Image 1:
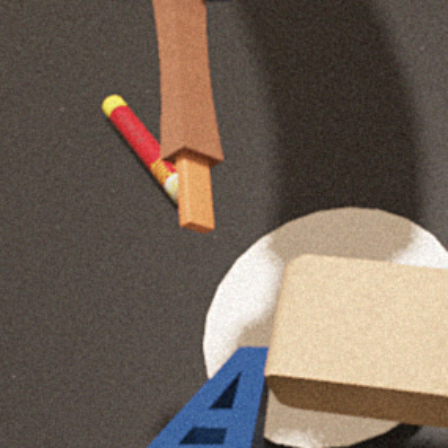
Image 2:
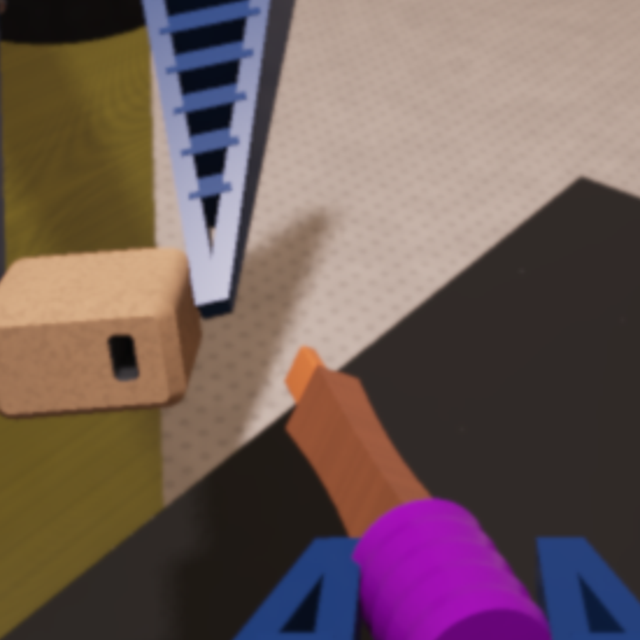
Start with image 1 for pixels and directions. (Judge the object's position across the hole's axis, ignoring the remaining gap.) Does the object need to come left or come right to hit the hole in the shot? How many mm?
Right, 23.5 mm
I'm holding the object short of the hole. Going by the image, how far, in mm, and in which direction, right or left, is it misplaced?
23.5 mm, left
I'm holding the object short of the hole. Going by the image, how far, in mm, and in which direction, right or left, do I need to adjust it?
23.5 mm, right
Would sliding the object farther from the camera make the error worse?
Yes
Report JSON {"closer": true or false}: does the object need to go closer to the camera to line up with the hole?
{"closer": true}
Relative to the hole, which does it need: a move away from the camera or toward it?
toward
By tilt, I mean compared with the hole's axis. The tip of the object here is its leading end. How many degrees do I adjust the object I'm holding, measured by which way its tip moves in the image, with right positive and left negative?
-18°
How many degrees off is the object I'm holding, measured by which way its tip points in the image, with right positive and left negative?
18°
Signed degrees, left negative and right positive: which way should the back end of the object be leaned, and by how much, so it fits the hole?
+18°
